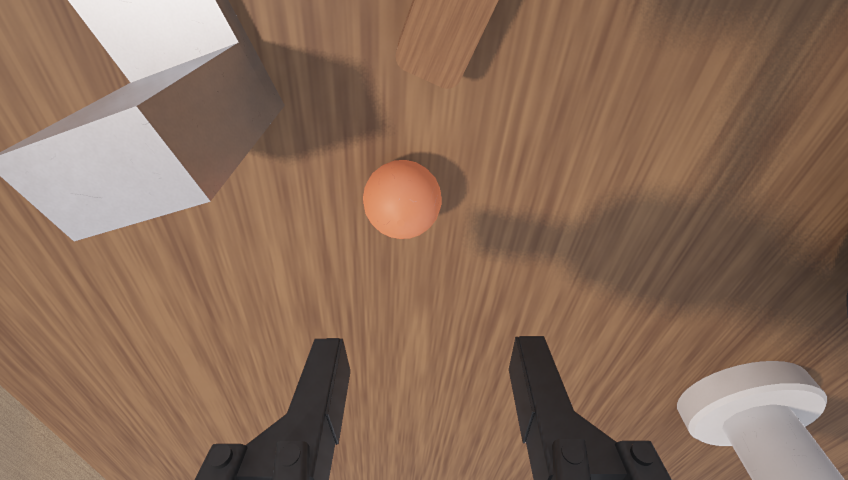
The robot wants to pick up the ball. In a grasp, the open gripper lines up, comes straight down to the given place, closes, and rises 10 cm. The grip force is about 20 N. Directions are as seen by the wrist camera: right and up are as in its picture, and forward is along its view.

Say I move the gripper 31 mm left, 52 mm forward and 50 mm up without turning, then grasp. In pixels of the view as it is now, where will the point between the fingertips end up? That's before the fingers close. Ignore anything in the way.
(355, 202)

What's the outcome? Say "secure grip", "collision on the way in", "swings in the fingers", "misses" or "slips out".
collision on the way in

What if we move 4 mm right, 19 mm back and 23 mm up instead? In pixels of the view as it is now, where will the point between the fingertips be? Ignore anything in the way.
(447, 285)

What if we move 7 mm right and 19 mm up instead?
(451, 291)

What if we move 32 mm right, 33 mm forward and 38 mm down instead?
(511, 428)

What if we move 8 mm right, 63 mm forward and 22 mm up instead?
(444, 265)

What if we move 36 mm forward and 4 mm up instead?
(427, 315)

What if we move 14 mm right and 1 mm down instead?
(474, 358)

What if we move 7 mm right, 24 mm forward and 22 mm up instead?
(446, 274)
